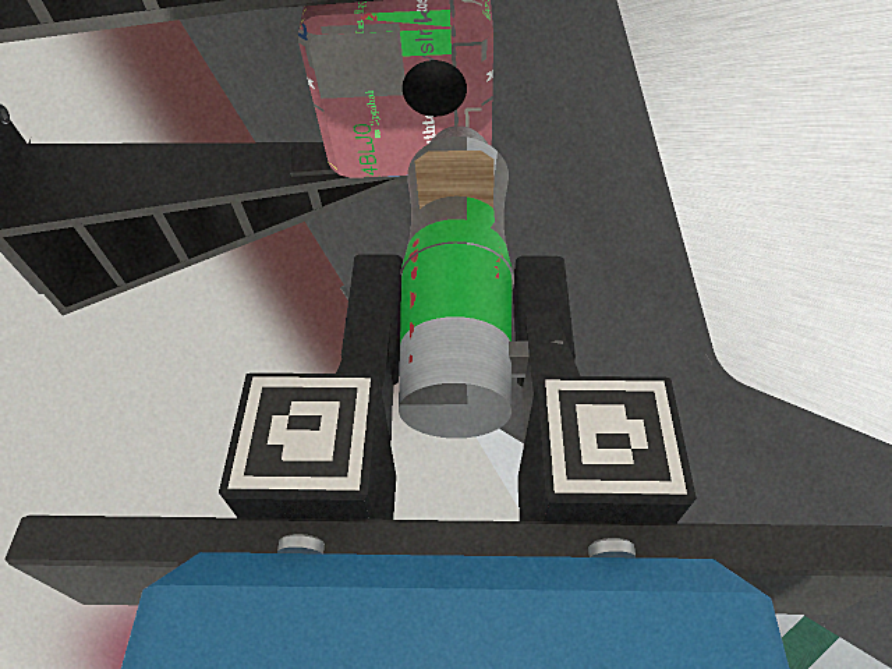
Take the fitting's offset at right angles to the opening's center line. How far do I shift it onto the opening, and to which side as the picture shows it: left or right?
4.6 mm to the left
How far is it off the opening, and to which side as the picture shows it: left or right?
4.6 mm to the right
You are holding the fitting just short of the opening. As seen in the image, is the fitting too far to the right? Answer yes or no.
Yes
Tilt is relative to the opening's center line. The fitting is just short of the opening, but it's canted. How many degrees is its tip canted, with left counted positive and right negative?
-2°
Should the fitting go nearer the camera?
Yes
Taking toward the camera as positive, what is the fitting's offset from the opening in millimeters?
-4.8 mm
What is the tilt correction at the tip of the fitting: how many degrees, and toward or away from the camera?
2° toward the camera
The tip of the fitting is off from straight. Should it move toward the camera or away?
toward
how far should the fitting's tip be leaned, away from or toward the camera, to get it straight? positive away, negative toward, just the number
-2°
